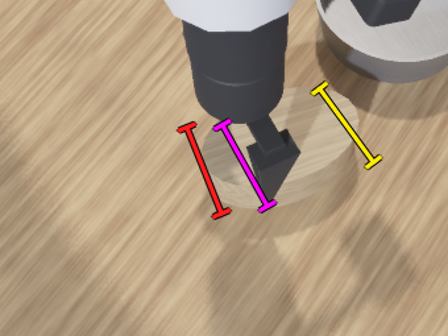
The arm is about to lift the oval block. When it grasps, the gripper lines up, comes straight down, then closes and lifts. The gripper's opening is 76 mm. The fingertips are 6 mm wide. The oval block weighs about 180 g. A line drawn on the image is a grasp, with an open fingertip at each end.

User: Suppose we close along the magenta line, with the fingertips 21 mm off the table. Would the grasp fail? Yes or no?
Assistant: No
